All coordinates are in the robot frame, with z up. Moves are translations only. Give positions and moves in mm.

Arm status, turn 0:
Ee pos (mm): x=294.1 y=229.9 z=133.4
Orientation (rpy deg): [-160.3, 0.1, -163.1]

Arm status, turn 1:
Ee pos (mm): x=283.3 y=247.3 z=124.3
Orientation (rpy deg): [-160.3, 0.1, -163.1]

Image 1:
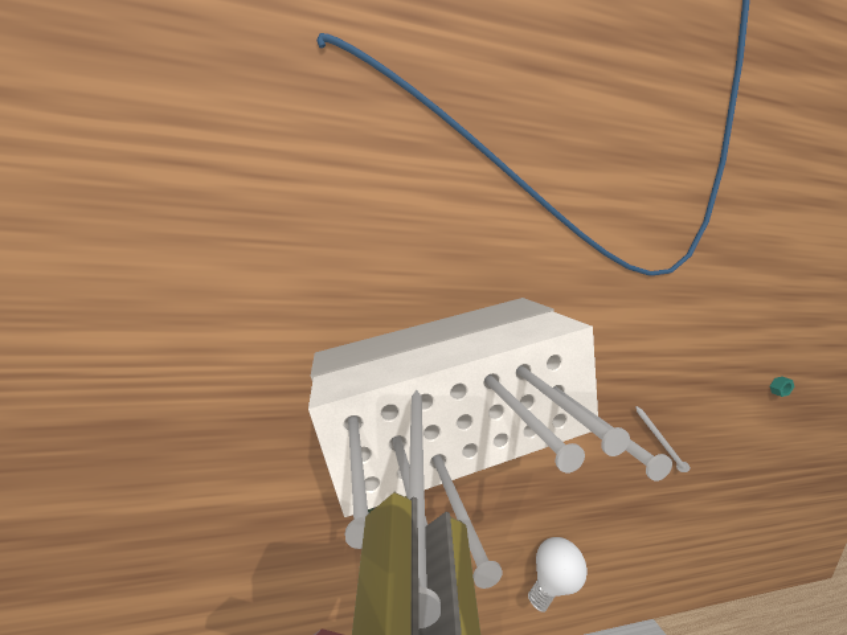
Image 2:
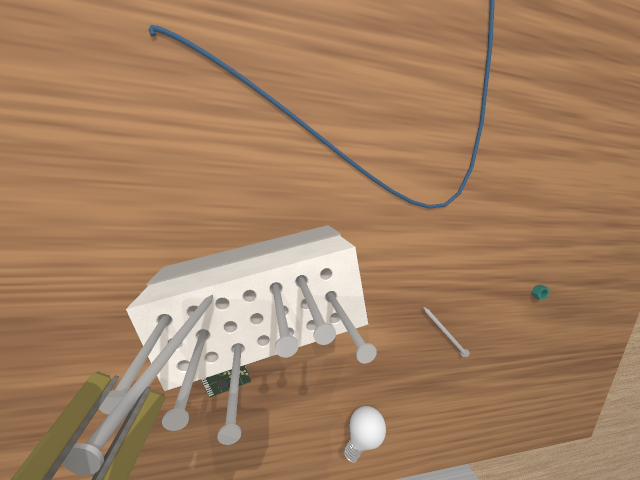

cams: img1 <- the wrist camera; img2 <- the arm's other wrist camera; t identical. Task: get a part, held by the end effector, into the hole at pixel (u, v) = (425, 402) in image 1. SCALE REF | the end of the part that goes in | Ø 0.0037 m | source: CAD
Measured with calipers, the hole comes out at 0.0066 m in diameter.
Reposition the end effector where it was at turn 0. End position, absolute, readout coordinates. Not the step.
x=294.1 y=229.9 z=133.4

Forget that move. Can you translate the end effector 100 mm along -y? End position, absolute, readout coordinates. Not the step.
x=283.3 y=147.3 z=124.3

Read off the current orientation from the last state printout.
[-160.3, 0.1, -163.1]
